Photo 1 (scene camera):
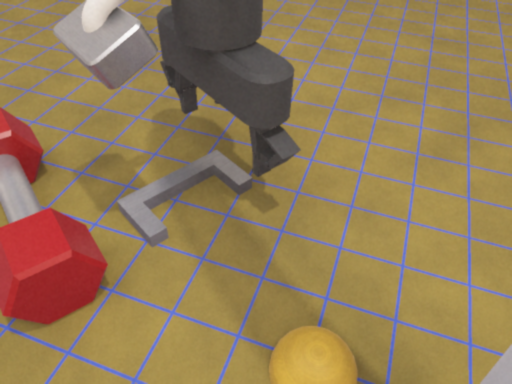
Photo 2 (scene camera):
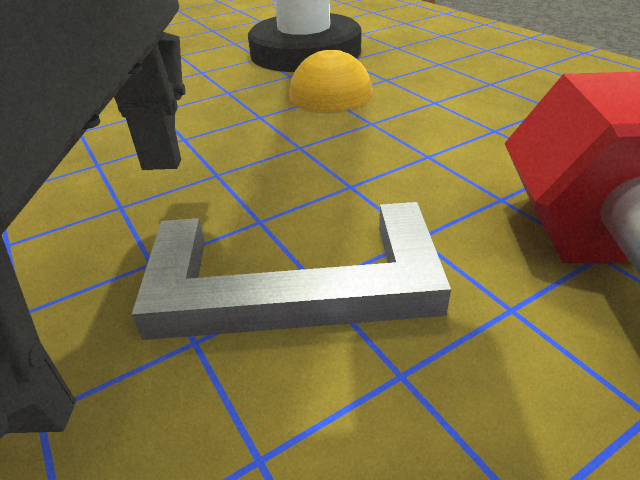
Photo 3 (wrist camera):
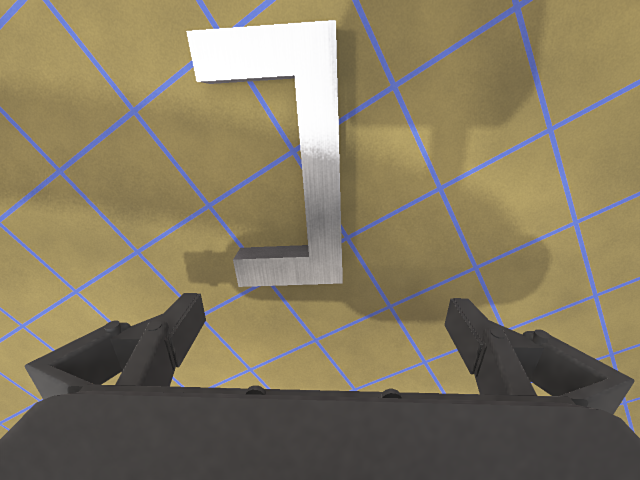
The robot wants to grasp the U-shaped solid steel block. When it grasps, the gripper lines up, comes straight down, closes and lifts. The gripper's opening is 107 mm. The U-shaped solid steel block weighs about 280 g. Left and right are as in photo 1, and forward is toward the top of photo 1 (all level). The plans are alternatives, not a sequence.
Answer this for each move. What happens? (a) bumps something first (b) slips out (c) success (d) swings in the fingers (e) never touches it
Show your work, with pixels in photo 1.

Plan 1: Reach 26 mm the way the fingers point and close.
Open fingertips: (194, 133) and (257, 190)
Their height above the table: 5 mm
Way in: clear.
The fingers overlap it by 8 mm from their tips.
They meet a corner or a slope.
That's too steep for friction to hold.
Answer: b

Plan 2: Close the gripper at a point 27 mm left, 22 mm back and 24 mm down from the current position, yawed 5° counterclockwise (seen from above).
Open fingertips: (160, 145) and (231, 203)
Their height above the table: 8 mm
Way in: clear.
The fingers overlap it by 5 mm from their tips.
Width at the pads: 15 mm
Once gripped, the pads press on it head-on.
Weight: about 280 g
Center of mass: (182, 189), 23 mm horizontally from the middle of where it's gripped
The pads can hold that.
Answer: c

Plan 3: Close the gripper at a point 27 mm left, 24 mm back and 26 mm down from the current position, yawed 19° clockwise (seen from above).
Open fingertips: (180, 142) and (208, 217)
Their height above the table: 5 mm
Way in: clear.
The fingers overlap it by 8 mm from their tips.
Width at the pads: 21 mm
Once gripped, the pads press on it head-on.
Weight: about 280 g
Center of mass: (182, 189), 21 mm horizontally from the middle of where it's gripped
The pads can hold that.
Answer: c

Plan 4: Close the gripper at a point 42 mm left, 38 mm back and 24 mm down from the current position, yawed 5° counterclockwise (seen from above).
Open fingertips: (142, 156) and (211, 217)
Their height above the table: 7 mm
Way in: clear.
The fingers overlap it by 6 mm from their tips.
Width at the pads: 15 mm
Once gripped, the pads press on it head-on.
Weight: about 280 g
Center of mass: (182, 189), 11 mm horizontally from the middle of where it's gripped
The pads can hold that.
Answer: c

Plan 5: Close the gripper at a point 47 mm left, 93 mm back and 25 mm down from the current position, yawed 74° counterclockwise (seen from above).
Open fingertips: (90, 250) and (221, 214)
Their height above the table: 6 mm
Way in: a finger hits the dumbbell at (53, 215).
Answer: a

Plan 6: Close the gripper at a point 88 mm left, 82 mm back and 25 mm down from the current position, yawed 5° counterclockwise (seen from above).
Open fingertips: (81, 187) and (147, 260)
Their height above the table: 6 mm
Way in: clear.
Between the pads: nothing. They close 4 mm to the side of it.
Answer: e

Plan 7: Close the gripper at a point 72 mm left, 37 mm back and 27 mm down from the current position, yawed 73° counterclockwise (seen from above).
Open fingertips: (80, 199) and (199, 171)
Their height above the table: 4 mm
Way in: a finger hits the U-shaped solid steel block at (197, 160).
Answer: a

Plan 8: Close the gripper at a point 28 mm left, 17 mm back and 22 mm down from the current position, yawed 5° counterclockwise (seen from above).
Open fingertips: (160, 141) and (229, 197)
Their height above the table: 9 mm
Way in: clear.
The fingers overlap it by 4 mm from their tips.
Width at the pads: 15 mm
Once gripped, the pads press on it head-on.
Weight: about 280 g
Center of mass: (182, 189), 25 mm horizontally from the middle of where it's gripped
The pads can hold that.
Answer: c
